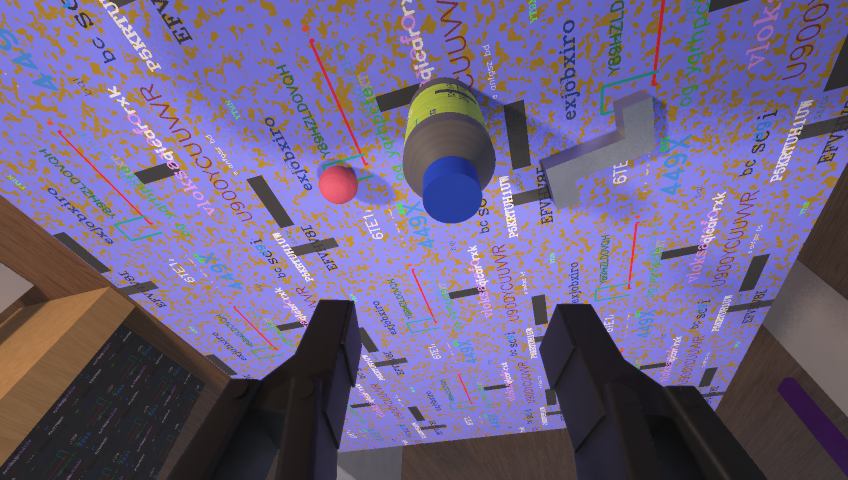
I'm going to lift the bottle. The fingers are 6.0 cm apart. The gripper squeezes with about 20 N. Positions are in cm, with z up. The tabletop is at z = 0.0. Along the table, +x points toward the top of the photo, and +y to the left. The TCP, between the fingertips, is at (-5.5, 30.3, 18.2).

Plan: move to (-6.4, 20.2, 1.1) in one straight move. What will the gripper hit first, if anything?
The bottle
